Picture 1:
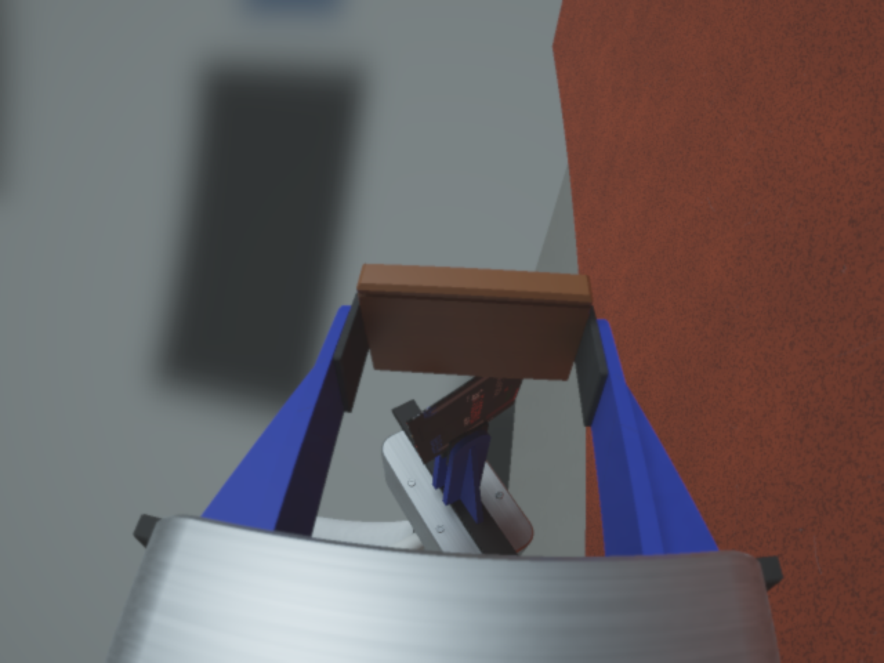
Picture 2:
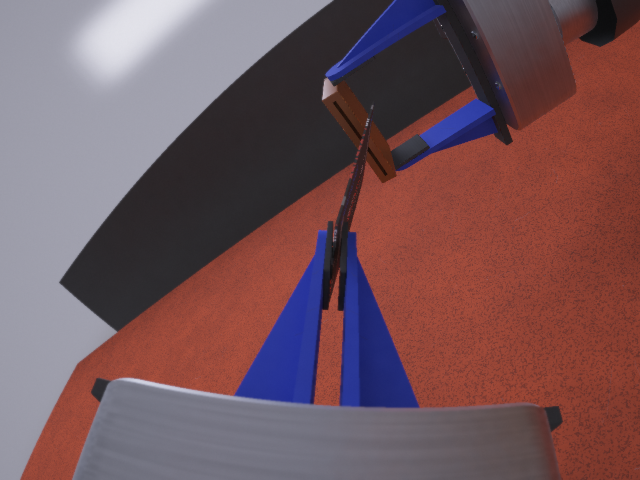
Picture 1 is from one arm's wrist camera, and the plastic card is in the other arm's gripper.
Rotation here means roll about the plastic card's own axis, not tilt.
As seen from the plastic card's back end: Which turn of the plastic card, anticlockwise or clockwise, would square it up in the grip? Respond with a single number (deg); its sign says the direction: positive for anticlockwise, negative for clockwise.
2
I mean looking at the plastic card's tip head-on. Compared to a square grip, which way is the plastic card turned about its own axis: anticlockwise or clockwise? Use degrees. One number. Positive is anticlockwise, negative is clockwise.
2
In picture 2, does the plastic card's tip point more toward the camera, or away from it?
Away
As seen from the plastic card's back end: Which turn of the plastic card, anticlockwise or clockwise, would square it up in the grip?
Anticlockwise
